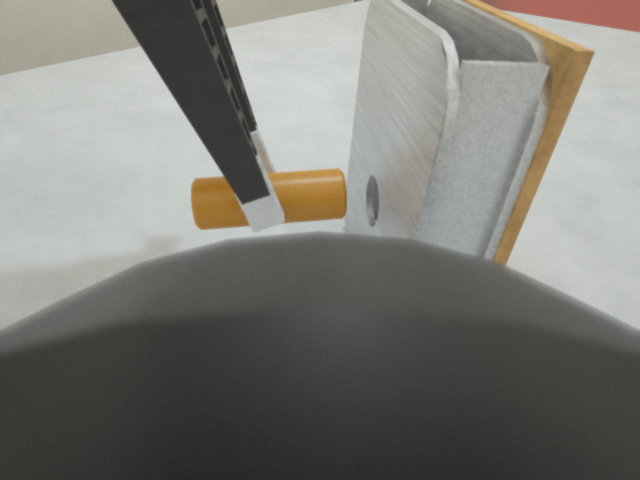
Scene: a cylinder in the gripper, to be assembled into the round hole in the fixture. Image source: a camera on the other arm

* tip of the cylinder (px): (343, 193)
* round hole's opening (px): (372, 201)
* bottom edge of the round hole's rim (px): (371, 227)
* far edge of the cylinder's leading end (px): (340, 193)
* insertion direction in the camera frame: [0.99, -0.02, 0.14]
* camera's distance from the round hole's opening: 17.9 cm
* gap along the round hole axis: 10.7 mm
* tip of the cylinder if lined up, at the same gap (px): (345, 201)
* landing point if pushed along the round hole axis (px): (368, 193)

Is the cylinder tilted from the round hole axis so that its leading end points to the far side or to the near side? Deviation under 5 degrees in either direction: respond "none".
none

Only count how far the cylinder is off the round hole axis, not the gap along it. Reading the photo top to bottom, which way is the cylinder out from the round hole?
Toward the top

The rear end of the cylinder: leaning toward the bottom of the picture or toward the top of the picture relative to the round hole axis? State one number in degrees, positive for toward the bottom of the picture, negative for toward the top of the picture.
4

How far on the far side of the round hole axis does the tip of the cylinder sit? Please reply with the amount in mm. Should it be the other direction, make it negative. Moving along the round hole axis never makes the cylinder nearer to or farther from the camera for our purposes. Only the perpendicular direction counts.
5.4

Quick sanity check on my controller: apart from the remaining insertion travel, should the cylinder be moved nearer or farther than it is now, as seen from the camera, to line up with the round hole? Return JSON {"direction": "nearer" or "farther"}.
{"direction": "nearer"}
